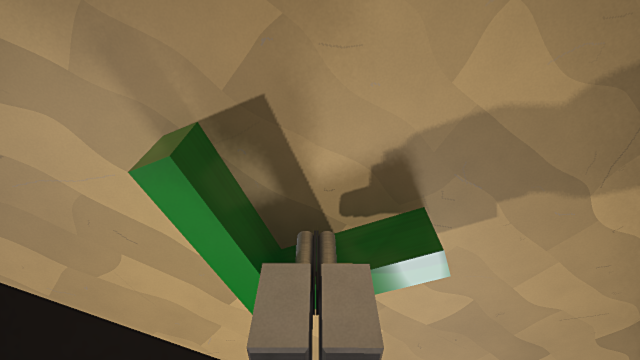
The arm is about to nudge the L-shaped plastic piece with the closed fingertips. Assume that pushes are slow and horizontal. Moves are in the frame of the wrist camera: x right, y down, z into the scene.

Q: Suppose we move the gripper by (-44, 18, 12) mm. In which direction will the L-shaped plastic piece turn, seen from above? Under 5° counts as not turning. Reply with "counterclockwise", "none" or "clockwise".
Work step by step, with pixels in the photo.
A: The push goes from (316, 242) to (225, 274).
In the photo, it goes mostly left.
The center of mass is at (290, 245). Projected to the push's height, it's at (289, 252).
The push's line passes through the center of mass.
Pushing left, through the center of mass, slides it with almost no turn.
Answer: none

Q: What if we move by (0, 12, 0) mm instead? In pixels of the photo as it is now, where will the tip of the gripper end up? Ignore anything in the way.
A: (316, 269)
